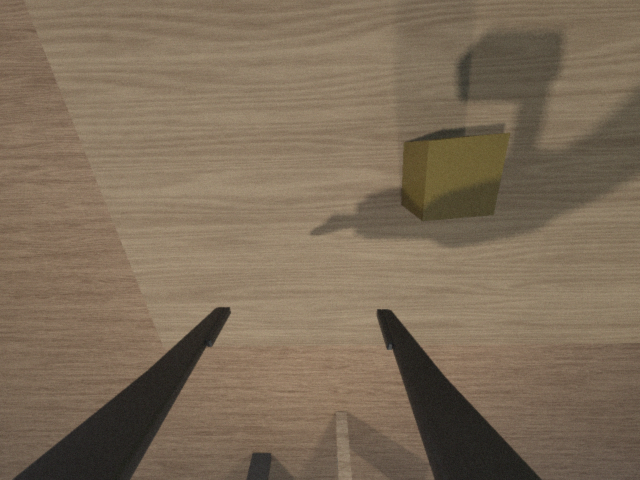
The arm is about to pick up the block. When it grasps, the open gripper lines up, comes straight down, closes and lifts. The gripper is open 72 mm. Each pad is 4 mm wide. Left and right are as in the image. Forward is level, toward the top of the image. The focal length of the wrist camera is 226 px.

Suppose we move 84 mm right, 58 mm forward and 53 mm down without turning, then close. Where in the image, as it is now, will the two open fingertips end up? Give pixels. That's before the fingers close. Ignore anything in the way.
(387, 176) and (507, 176)

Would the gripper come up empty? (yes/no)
no

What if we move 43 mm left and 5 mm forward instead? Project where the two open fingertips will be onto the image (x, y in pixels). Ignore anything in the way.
(142, 300) and (287, 302)

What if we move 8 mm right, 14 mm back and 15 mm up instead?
(240, 356) and (398, 358)

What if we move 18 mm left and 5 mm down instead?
(201, 302) and (339, 304)

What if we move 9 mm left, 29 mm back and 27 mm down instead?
(240, 317) and (349, 319)

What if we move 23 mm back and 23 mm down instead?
(250, 314) and (365, 316)

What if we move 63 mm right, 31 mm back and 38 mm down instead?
(348, 310) and (452, 311)

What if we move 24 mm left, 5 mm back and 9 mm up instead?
(174, 330) and (327, 333)
